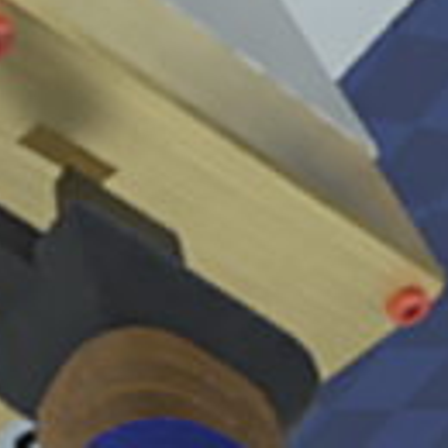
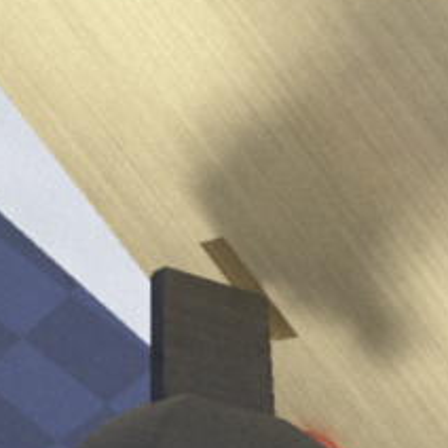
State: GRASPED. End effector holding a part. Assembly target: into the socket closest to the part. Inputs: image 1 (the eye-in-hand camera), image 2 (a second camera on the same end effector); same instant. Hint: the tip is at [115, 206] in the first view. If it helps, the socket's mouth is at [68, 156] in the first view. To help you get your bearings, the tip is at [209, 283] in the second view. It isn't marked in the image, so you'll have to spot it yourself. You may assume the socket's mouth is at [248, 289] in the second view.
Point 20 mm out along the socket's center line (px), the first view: [156, 371]
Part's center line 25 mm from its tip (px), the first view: [154, 417]
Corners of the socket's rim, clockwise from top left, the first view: [14, 142], [39, 122], [120, 169], [96, 188]
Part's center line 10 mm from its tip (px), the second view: [213, 388]
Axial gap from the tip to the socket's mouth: 4 mm
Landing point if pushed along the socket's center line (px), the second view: [218, 256]
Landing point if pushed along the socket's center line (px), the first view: [100, 169]
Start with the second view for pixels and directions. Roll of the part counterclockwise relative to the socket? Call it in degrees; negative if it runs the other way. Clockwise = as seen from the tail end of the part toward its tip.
15.0
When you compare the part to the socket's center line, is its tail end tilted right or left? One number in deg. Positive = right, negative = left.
18.5
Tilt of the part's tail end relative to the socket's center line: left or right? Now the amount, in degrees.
Right, 18.5°
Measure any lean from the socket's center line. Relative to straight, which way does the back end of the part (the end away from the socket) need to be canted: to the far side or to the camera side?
Camera side
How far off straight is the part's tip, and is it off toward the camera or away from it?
22.2°, toward the camera
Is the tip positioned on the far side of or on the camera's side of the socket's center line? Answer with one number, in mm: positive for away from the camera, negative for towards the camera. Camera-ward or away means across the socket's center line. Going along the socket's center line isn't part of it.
-3
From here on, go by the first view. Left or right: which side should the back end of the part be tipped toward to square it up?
Right
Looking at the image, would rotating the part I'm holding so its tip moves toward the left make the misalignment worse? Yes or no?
No
